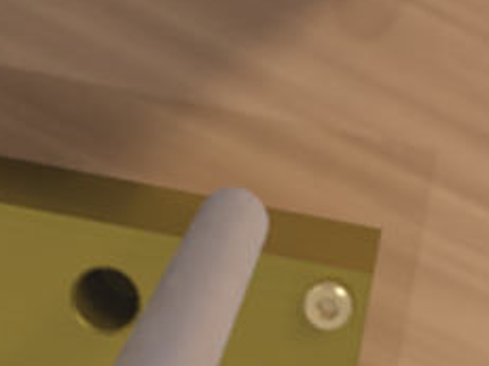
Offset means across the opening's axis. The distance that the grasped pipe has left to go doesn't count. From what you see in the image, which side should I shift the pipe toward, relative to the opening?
The left
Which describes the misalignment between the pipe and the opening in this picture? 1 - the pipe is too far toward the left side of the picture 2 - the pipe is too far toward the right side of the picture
2
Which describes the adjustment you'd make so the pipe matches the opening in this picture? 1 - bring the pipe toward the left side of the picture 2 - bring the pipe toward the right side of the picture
1
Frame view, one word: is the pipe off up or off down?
up
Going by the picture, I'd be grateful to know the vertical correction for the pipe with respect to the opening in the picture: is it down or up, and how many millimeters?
Down, 15.6 mm
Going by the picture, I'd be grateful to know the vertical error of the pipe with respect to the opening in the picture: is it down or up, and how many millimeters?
Up, 15.6 mm
